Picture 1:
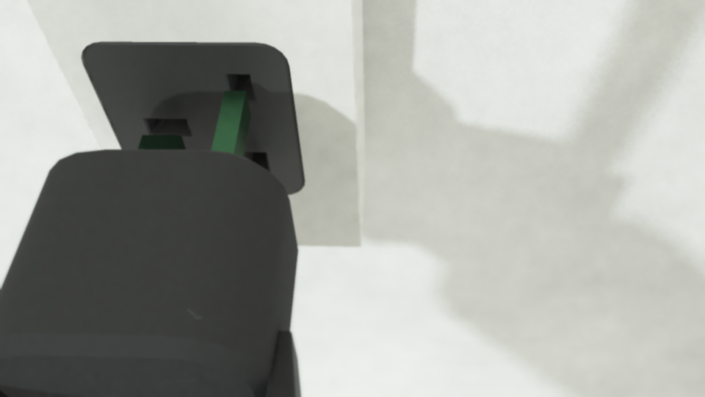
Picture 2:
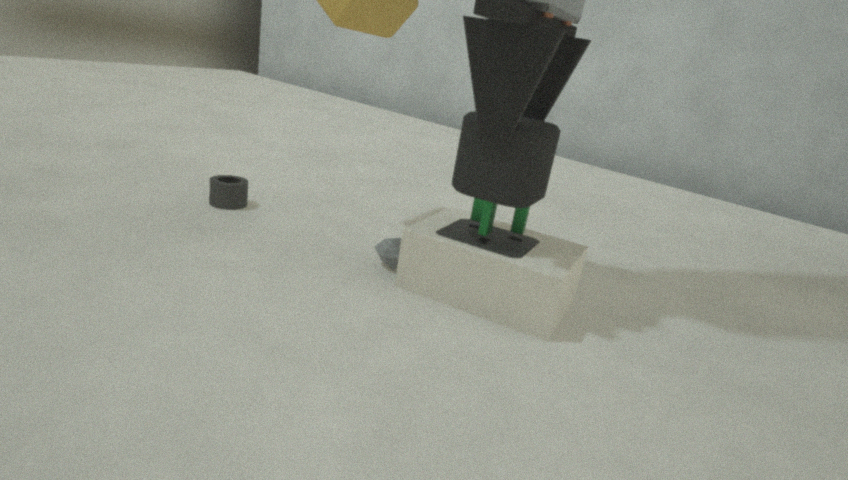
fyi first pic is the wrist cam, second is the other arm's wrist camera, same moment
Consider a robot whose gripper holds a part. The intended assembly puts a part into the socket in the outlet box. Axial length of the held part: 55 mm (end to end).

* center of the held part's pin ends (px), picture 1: (201, 140)
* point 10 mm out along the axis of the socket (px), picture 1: (194, 164)
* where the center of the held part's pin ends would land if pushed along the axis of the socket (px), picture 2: (488, 236)
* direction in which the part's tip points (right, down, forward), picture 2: [-0.16, 0.93, 0.33]
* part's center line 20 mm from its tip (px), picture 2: (498, 191)
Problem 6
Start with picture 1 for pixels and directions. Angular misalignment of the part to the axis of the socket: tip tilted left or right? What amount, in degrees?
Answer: 0°
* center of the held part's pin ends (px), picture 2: (490, 230)
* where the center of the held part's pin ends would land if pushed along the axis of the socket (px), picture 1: (204, 128)
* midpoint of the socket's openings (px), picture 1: (203, 128)
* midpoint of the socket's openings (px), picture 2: (488, 236)
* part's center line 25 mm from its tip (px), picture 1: (176, 242)
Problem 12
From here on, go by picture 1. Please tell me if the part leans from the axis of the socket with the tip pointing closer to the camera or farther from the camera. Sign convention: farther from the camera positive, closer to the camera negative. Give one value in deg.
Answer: 0
